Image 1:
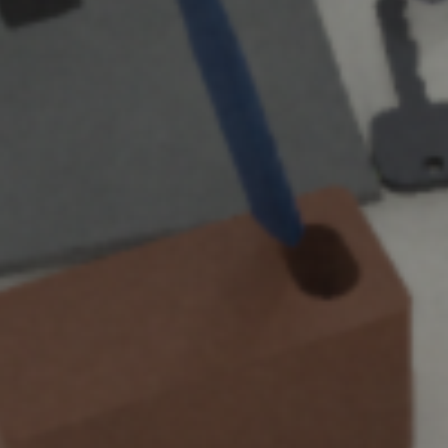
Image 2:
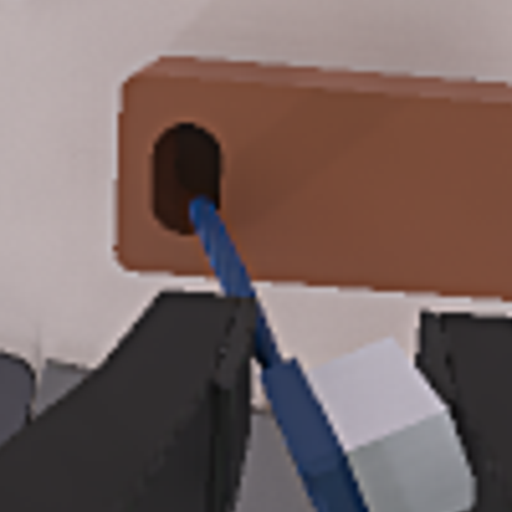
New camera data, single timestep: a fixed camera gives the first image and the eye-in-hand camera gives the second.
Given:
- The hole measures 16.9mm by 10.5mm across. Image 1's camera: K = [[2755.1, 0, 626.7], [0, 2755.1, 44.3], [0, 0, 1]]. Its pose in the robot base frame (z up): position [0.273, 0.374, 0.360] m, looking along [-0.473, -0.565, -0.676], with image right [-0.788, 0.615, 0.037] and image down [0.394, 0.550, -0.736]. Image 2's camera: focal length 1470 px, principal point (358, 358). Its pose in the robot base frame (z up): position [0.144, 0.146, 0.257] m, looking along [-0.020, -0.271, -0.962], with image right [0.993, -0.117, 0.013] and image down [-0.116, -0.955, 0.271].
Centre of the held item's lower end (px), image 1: (283, 236)
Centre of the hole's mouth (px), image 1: (319, 260)
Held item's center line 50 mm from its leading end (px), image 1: (207, 21)
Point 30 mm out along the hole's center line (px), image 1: (312, 126)
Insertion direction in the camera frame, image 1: [-0.04, 0.74, 0.68]
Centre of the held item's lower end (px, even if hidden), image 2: (207, 223)
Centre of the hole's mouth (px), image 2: (186, 179)
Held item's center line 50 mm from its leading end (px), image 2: (248, 312)
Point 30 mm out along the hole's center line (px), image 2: (163, 215)
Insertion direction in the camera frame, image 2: [-0.01, -0.27, 0.96]
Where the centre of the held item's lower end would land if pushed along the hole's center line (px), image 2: (207, 222)
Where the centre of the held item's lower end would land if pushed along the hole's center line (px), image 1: (284, 241)
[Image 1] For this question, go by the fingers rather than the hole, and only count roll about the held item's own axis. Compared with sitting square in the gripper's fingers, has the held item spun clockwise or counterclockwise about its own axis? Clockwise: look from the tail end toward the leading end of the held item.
Counterclockwise
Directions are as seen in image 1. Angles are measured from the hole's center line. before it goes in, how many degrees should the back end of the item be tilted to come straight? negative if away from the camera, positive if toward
-3°
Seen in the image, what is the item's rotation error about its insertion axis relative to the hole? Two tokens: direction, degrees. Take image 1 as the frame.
anticlockwise 25
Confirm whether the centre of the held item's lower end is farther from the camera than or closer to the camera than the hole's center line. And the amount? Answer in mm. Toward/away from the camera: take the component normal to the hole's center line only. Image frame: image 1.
Farther, 4.7 mm
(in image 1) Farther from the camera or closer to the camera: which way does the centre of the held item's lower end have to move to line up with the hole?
Closer
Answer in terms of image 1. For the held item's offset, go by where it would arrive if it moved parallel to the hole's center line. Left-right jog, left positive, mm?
-5.4 mm
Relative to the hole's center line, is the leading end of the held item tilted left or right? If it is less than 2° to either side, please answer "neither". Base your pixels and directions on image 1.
Right
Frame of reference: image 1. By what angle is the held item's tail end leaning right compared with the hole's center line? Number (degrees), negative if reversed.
-10
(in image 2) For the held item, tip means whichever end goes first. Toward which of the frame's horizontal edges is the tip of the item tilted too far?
Toward the top edge
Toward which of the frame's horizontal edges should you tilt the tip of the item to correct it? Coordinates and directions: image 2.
Toward the bottom edge
